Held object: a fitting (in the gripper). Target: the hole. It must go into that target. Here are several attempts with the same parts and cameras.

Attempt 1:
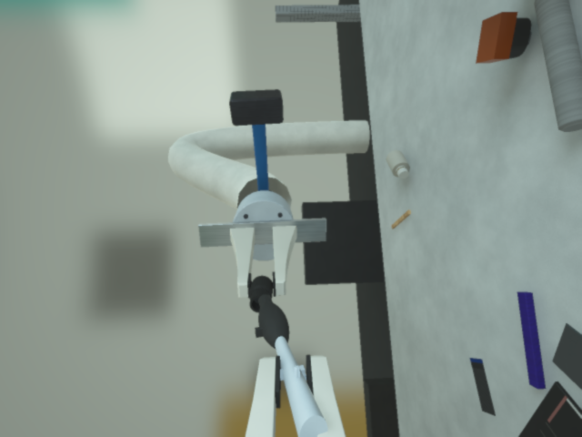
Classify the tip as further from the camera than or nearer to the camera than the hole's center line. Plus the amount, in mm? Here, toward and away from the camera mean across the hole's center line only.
nearer, 4.1 mm
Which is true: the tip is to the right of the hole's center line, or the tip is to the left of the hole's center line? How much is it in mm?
right, 2.8 mm
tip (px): [264, 299]
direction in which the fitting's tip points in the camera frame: [-0.27, -0.23, 0.94]

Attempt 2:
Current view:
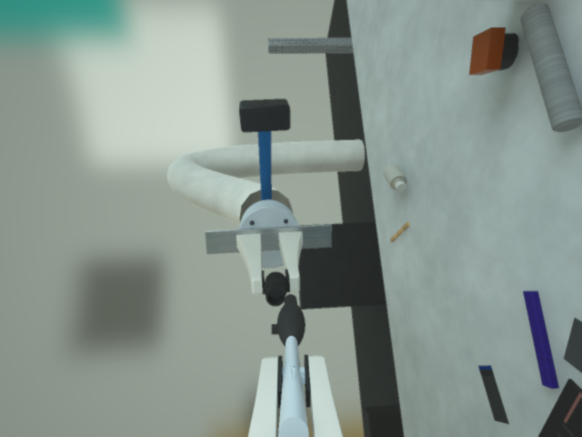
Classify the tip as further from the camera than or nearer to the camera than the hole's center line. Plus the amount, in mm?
further, 1.6 mm
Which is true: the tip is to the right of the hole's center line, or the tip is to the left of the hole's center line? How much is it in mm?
right, 8.8 mm
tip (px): [290, 299]
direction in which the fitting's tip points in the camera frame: [-0.02, -0.22, 0.97]

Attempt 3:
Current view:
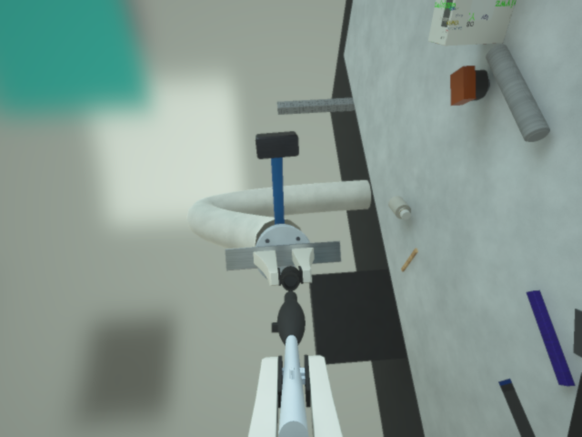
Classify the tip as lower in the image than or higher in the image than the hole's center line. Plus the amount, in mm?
lower, 2.2 mm
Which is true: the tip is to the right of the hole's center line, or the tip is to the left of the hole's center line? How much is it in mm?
right, 0.1 mm
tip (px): [290, 296]
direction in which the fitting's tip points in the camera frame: [-0.02, -0.26, 0.97]

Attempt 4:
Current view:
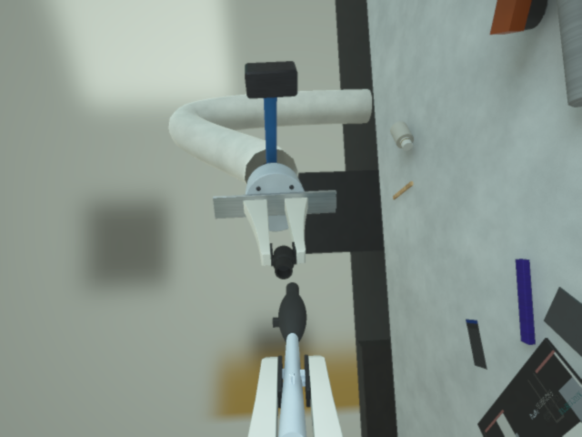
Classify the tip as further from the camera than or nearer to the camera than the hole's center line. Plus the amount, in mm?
nearer, 0.3 mm
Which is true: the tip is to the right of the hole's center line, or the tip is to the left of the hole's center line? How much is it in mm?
right, 5.0 mm
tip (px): [292, 287]
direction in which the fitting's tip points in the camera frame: [0.00, -0.37, 0.93]

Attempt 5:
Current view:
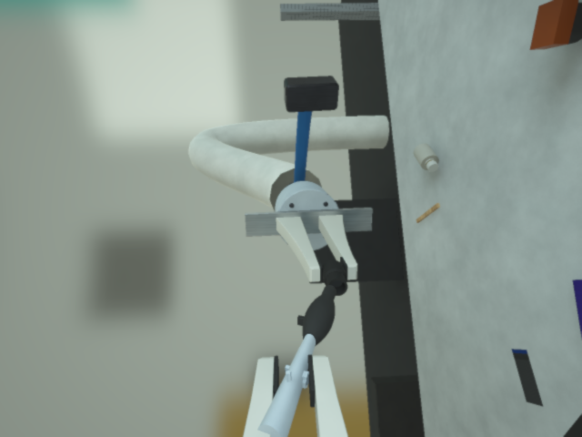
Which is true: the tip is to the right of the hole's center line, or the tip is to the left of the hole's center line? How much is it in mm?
left, 4.7 mm
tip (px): [330, 290]
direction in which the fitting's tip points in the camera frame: [0.33, -0.35, 0.88]

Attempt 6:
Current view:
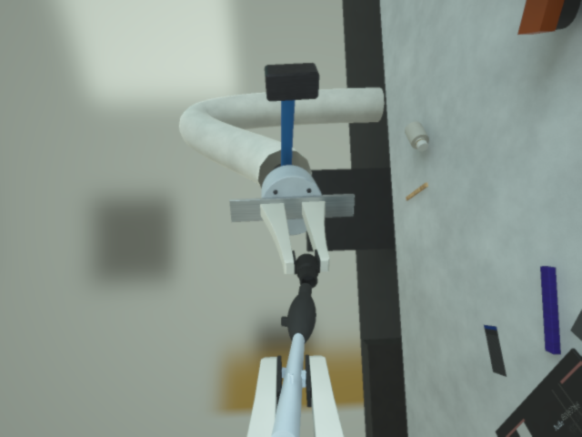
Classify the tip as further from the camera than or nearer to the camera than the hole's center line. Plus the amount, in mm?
nearer, 3.6 mm
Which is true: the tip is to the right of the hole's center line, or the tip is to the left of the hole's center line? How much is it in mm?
left, 2.2 mm
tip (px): [305, 288]
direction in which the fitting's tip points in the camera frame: [0.12, -0.36, 0.93]

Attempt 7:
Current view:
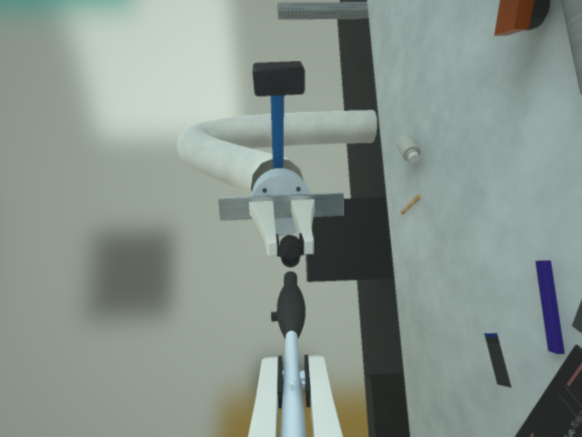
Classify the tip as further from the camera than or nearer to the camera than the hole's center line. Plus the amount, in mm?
further, 5.7 mm
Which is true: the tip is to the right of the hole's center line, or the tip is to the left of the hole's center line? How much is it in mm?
left, 0.3 mm
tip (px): [290, 276]
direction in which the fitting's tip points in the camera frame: [-0.02, -0.50, 0.86]

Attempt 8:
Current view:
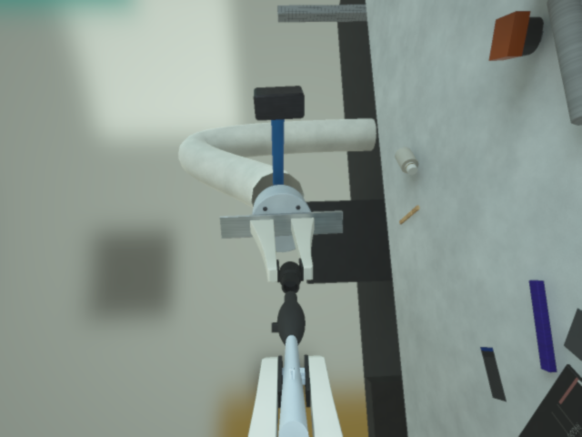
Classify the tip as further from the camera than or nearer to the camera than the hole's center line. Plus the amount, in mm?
0.0 mm
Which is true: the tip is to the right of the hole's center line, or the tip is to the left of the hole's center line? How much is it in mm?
0.0 mm
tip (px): [290, 296]
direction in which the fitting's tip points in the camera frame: [-0.02, -0.26, 0.97]
